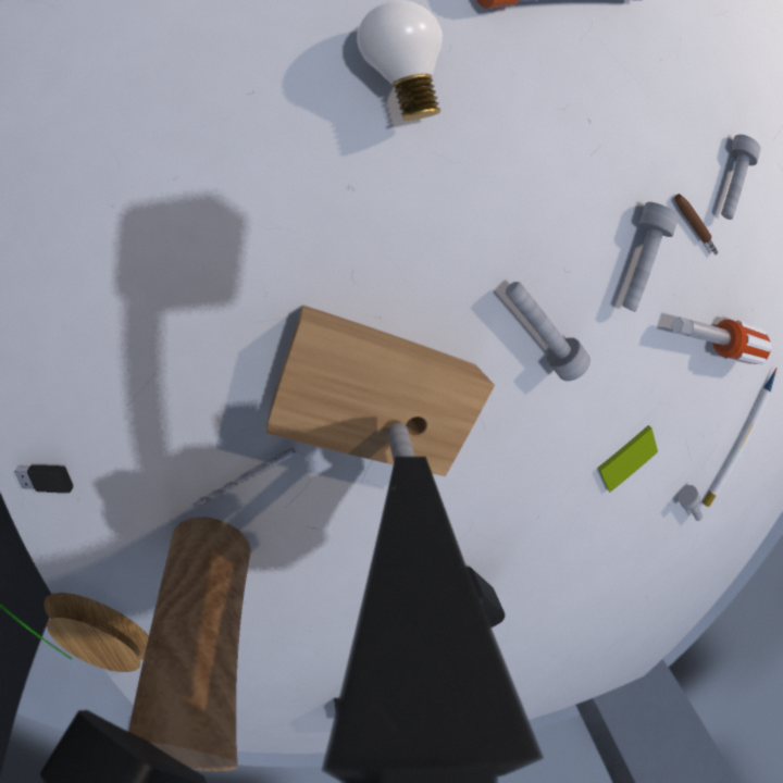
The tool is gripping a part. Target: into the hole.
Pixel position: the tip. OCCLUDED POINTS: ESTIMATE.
(397, 430)
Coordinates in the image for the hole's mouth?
(416, 426)
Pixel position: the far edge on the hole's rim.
(419, 434)
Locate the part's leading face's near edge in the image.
(394, 424)
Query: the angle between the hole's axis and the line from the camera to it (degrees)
33.9
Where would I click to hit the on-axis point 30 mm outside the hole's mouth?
(436, 472)
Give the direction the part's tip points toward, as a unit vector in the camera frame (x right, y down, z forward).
[-0.14, -0.57, 0.81]
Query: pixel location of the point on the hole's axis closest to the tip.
(418, 430)
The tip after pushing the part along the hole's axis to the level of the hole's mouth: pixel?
(395, 426)
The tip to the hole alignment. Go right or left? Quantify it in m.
0.007 m right
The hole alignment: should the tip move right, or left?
right
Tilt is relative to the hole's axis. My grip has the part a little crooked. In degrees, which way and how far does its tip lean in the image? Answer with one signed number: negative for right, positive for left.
-4.6°
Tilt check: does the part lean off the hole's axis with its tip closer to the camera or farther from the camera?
closer
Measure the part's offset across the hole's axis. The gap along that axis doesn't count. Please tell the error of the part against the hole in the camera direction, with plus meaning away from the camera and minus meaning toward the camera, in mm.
-4 mm
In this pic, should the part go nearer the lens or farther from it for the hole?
Farther
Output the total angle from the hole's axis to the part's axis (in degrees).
9.0
